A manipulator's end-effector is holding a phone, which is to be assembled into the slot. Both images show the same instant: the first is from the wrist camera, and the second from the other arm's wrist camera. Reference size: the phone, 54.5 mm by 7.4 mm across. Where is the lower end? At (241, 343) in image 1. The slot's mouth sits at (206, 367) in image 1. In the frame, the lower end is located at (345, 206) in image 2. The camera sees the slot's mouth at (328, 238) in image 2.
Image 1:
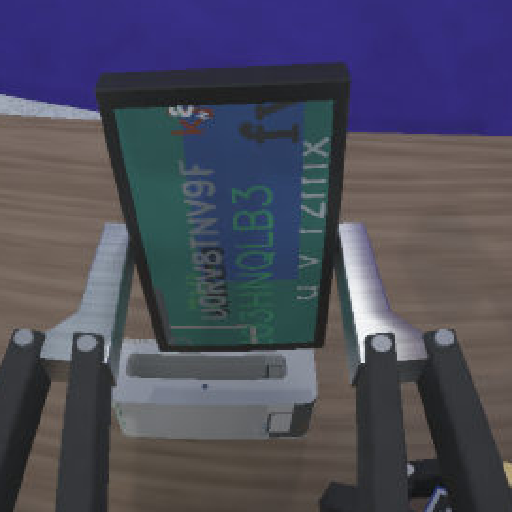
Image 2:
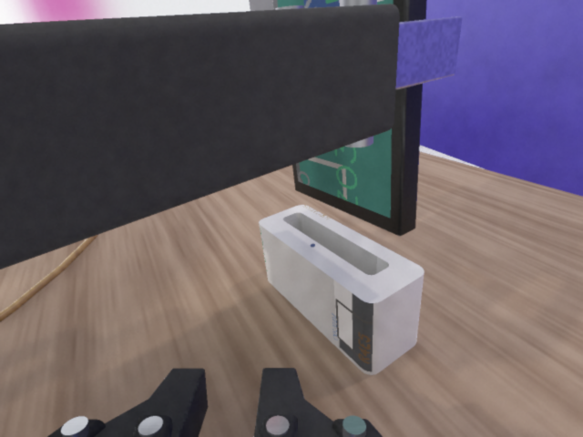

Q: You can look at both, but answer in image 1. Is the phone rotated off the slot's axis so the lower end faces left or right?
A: right
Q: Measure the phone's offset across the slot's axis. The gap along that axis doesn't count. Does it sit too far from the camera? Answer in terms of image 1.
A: No.
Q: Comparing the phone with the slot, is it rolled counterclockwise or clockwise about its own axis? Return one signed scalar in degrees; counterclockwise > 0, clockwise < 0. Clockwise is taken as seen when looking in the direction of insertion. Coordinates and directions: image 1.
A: 0.0
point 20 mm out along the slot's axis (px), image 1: (203, 339)
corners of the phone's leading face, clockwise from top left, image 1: (161, 335), (321, 331), (322, 347), (160, 351)
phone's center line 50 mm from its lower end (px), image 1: (234, 247)
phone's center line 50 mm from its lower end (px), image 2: (337, 49)
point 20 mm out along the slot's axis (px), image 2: (326, 194)
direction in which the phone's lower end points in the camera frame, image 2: [0.12, 0.89, 0.44]
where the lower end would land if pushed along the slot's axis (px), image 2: (346, 252)
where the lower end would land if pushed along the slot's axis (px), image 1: (241, 370)
